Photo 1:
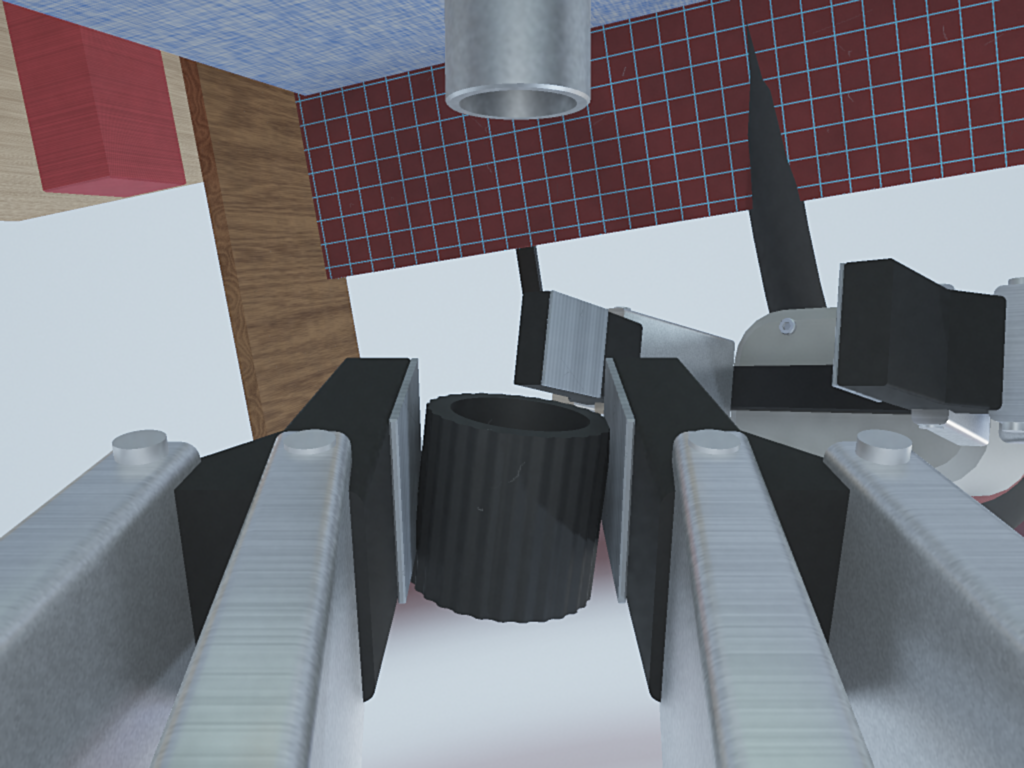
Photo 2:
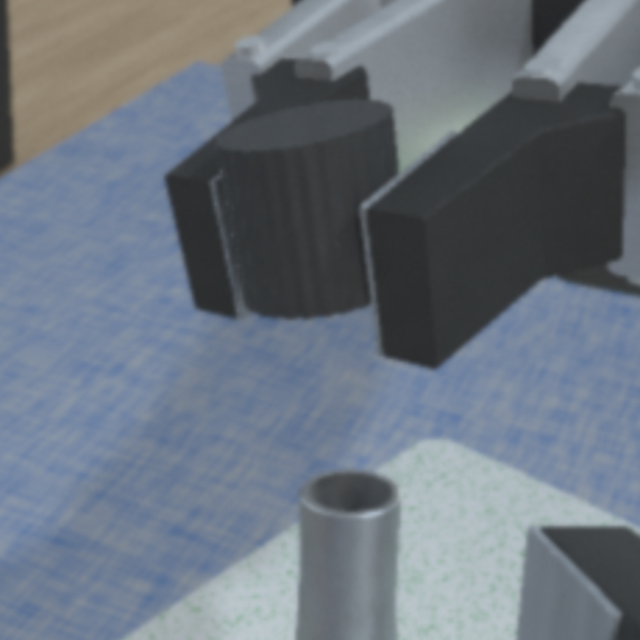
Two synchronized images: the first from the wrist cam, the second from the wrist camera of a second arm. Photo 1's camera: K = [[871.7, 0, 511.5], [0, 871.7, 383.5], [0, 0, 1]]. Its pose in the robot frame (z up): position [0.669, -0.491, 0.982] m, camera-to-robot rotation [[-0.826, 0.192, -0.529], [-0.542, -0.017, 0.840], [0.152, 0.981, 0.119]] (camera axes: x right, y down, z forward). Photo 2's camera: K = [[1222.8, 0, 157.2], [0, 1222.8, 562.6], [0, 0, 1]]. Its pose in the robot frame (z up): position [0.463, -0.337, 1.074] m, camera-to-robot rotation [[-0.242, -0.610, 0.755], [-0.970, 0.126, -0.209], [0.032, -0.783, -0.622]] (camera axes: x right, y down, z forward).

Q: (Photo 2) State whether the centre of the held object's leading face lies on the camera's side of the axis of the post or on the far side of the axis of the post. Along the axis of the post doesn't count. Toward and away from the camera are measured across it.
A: Camera's side
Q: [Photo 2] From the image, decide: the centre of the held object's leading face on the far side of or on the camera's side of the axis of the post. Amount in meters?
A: 0.0066 m to the camera's side
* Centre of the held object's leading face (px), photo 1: (520, 413)
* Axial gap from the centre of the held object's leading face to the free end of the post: 0.0359 m
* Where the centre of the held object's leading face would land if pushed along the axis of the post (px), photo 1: (519, 119)
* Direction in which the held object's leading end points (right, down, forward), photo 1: [0.11, -0.98, -0.18]
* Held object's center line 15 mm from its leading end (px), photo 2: (310, 181)
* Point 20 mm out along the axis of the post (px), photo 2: (353, 374)
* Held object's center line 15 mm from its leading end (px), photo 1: (507, 526)
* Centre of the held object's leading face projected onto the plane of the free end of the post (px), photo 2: (322, 510)
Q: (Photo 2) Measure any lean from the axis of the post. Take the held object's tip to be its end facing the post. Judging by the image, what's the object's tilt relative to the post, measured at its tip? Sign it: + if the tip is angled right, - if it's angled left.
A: 8.5°
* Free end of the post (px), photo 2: (350, 491)
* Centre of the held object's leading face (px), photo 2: (325, 287)
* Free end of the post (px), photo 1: (517, 104)
